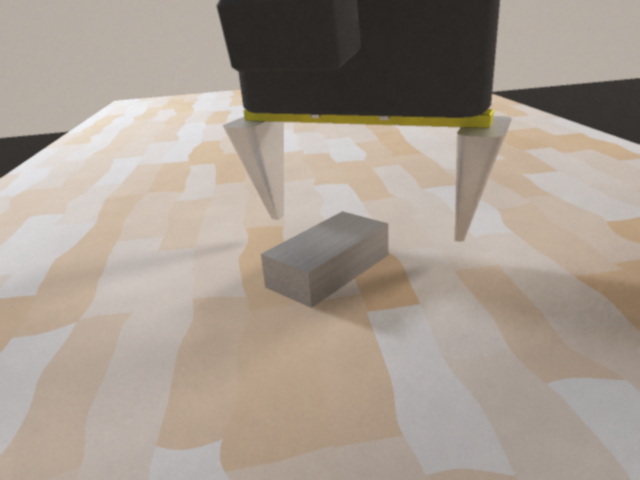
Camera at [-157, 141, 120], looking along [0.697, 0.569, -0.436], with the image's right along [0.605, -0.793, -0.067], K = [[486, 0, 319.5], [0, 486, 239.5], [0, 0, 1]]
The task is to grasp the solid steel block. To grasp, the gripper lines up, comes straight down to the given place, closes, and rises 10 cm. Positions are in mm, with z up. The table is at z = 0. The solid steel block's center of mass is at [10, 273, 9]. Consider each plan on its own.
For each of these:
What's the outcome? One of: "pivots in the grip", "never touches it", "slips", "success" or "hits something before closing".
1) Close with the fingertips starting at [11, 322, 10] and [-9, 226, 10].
success
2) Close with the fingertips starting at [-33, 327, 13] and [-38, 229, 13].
never touches it
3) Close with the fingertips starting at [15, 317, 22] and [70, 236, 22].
never touches it
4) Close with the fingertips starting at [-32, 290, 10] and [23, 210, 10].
slips
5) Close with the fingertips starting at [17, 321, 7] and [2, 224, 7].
success
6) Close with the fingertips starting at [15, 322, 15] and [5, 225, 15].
success
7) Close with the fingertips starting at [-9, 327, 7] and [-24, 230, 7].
success
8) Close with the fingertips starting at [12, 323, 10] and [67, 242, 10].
slips
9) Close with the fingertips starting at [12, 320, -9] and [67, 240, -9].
hits something before closing
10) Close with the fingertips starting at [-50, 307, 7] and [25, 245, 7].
slips
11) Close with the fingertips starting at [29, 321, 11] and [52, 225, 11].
slips
